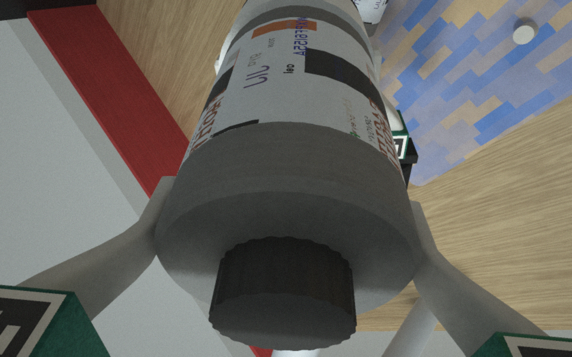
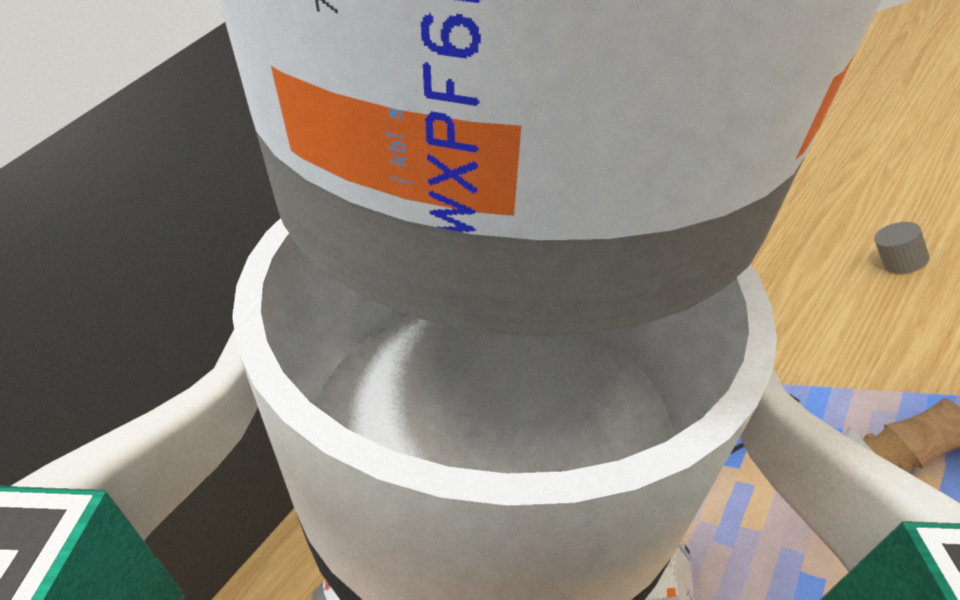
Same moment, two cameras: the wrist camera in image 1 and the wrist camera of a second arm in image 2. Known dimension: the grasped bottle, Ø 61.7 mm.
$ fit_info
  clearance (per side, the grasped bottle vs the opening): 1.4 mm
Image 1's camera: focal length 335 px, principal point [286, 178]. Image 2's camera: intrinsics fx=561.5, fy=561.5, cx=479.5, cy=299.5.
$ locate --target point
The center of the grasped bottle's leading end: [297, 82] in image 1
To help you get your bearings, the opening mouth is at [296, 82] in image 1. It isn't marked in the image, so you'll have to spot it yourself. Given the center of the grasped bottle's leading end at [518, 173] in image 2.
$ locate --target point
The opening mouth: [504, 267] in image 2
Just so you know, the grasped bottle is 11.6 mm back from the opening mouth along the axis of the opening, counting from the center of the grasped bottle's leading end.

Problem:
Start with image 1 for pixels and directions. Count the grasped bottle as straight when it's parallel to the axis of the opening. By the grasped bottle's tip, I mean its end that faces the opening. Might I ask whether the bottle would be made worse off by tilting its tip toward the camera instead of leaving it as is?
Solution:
Yes
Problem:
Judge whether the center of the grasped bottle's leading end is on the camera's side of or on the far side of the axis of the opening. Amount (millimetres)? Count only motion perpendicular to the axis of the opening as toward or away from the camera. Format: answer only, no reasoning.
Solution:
Camera's side, 5.7 mm
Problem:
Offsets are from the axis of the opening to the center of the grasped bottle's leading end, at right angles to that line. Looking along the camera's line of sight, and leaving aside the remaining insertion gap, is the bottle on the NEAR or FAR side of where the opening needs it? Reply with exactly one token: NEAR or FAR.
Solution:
NEAR
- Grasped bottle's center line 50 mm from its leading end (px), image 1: [292, 164]
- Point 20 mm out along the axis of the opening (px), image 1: [294, 104]
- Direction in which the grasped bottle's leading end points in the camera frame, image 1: [0.06, -0.71, 0.70]
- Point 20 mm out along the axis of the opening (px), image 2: [514, 129]
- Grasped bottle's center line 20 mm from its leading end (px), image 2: [532, 11]
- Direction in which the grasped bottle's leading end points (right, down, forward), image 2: [-0.02, 0.71, 0.70]
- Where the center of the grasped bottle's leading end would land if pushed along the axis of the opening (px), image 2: [512, 244]
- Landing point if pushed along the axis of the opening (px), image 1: [298, 70]
